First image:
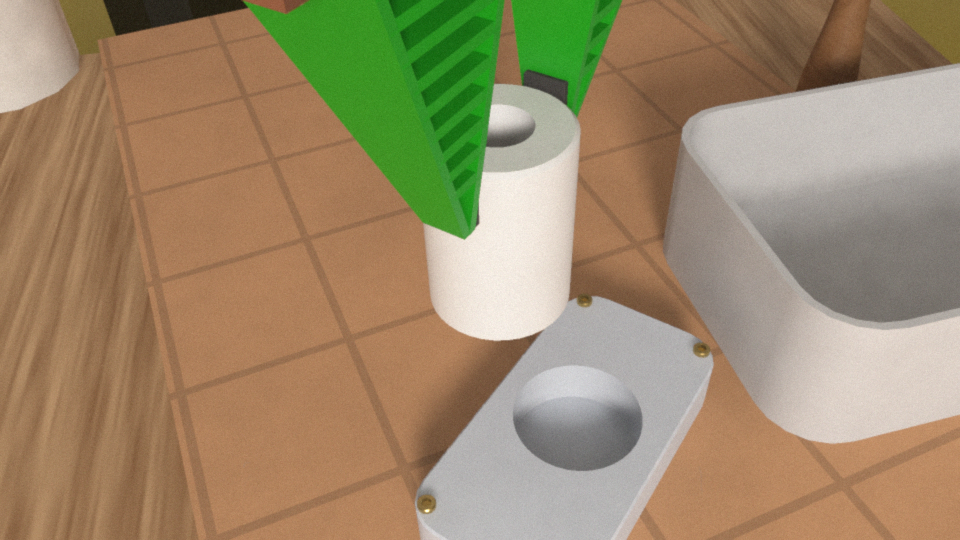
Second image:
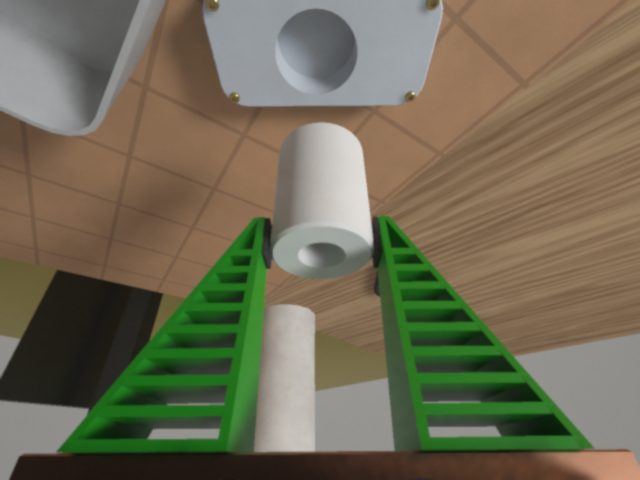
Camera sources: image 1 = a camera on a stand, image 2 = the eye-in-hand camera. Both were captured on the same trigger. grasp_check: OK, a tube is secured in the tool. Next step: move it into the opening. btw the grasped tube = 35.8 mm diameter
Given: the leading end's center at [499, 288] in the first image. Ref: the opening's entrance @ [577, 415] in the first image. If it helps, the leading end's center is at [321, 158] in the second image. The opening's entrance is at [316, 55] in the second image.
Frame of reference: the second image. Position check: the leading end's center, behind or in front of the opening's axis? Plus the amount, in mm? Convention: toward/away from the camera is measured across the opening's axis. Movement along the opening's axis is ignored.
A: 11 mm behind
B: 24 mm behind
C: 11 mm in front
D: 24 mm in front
B
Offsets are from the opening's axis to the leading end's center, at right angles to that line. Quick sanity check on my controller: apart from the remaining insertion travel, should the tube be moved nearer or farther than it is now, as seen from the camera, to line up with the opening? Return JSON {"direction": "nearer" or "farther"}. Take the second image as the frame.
{"direction": "nearer"}
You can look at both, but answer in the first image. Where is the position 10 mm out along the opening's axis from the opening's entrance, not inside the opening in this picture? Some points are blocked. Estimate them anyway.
[579, 393]
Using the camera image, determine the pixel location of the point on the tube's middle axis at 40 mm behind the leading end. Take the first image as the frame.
[497, 161]
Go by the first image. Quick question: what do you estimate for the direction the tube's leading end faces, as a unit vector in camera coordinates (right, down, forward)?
[0.03, 0.72, 0.70]
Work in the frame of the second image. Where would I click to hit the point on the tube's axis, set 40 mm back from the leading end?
[321, 233]
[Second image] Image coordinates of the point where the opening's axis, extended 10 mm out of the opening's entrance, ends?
[316, 67]
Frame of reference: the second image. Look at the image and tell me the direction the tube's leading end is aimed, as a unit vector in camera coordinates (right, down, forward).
[0.00, -0.82, 0.57]
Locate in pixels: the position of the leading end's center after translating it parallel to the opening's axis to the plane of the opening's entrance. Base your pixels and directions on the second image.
[320, 105]
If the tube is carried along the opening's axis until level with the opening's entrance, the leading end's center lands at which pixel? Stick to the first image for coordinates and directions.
[500, 383]
